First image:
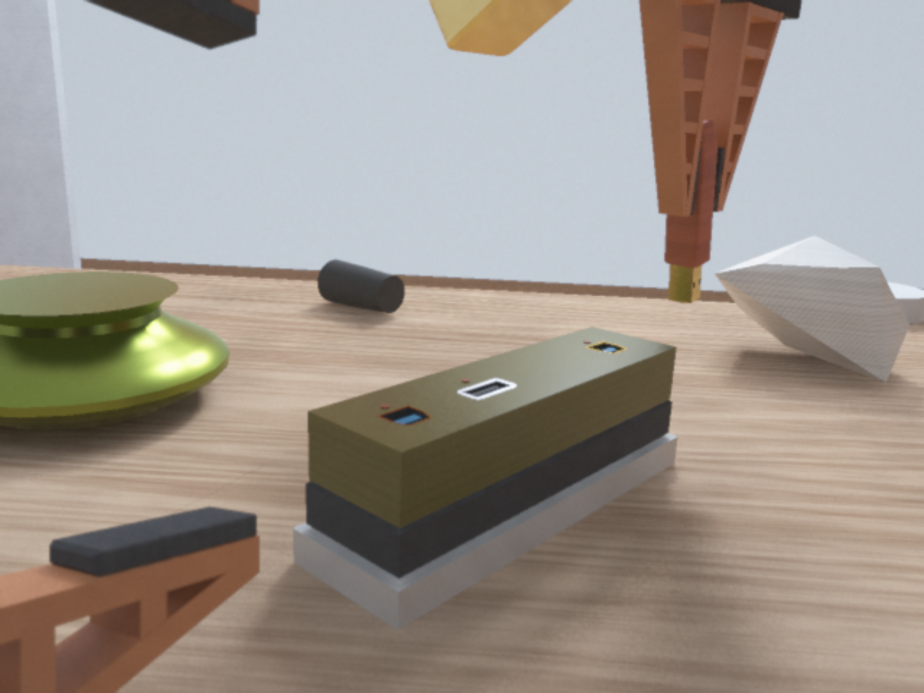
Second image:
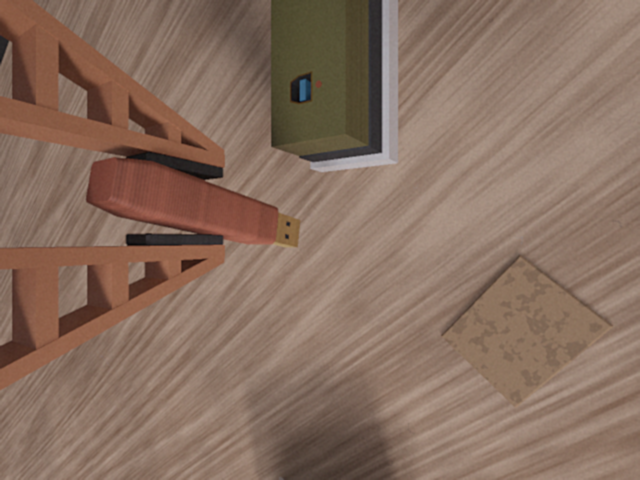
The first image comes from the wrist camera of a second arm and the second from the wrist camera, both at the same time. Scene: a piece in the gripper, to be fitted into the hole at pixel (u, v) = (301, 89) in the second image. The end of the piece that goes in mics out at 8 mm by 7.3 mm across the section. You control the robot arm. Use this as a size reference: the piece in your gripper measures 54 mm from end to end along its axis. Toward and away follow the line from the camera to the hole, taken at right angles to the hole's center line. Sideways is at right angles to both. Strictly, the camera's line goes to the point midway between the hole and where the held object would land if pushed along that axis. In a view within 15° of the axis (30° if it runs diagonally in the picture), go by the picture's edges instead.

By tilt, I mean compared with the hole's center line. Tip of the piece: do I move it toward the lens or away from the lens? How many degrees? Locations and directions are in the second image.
Away from the lens, 4°
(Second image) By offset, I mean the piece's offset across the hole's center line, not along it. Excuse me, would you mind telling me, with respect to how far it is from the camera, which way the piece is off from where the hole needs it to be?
Too near the camera
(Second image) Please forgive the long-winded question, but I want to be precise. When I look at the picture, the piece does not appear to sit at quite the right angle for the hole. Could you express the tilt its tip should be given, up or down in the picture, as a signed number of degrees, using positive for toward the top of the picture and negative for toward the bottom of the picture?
+8°
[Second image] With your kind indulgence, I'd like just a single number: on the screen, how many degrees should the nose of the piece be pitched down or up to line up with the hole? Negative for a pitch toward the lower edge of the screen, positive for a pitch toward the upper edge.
+8°
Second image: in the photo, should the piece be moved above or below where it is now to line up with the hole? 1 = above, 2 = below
1
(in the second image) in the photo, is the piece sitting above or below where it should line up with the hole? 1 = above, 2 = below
2
